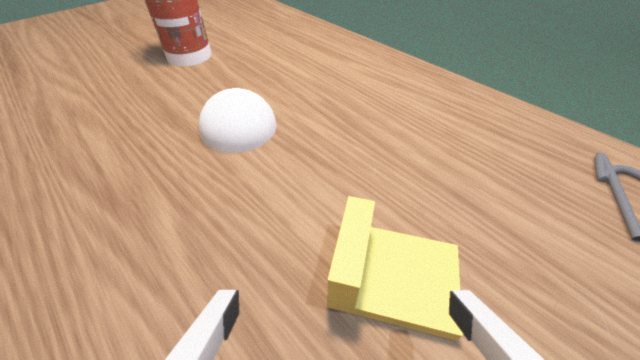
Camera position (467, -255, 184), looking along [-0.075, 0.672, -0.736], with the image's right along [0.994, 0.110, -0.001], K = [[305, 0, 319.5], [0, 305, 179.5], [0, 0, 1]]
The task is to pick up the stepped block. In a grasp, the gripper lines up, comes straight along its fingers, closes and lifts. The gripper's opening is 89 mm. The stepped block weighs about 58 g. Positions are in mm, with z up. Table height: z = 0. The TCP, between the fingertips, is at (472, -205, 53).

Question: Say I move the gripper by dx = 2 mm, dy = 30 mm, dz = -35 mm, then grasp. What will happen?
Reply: It's held firmly, and lifts cleanly.

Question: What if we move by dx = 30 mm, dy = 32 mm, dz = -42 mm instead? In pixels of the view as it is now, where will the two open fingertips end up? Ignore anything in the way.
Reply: (318, 279) and (469, 280)

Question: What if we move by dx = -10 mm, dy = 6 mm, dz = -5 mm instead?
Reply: (222, 291) and (419, 291)

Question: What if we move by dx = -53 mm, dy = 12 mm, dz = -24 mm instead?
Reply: (156, 284) and (325, 285)
